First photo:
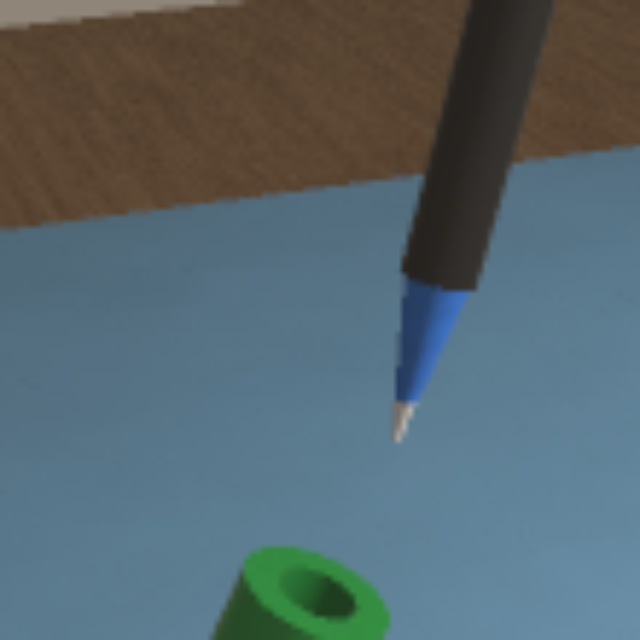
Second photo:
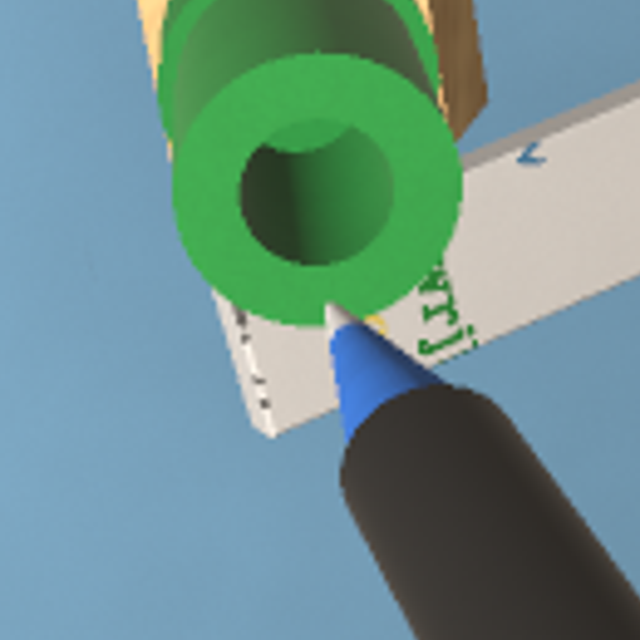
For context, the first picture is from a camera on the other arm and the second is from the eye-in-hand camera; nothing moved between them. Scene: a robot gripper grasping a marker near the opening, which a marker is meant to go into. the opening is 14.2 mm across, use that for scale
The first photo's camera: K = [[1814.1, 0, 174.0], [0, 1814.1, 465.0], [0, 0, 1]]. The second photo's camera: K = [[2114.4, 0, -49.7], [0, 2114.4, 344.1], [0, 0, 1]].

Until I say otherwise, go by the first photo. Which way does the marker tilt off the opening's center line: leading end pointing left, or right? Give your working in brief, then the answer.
Leading end at (395, 439)
50 mm back along its center line: (476, 134)
If it were straight, that would be at (532, 157)
The difference has a component of 60.0 px left
At about 6.83 px/mm, that's 60.0 / 6.83 = 8.8 mm
Its rear end leans asin(8.8 / 50) = 10° that way, so its leading end points right
So: right
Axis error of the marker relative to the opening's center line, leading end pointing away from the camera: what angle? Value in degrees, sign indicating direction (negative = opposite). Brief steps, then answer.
If it were straight, the marker would be seen about 66° from end-on
It's seen about 69° from end-on
Its rear end leans 69 - 66 = 3° away from the camera, so its leading end points towards the camera
So: -3
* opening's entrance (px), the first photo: (317, 593)
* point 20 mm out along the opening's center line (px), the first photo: (364, 496)
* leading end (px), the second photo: (332, 309)
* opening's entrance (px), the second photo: (316, 193)
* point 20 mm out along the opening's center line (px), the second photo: (329, 265)
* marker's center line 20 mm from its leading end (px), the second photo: (400, 419)
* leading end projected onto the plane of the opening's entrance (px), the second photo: (311, 188)
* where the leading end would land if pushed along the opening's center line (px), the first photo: (319, 595)
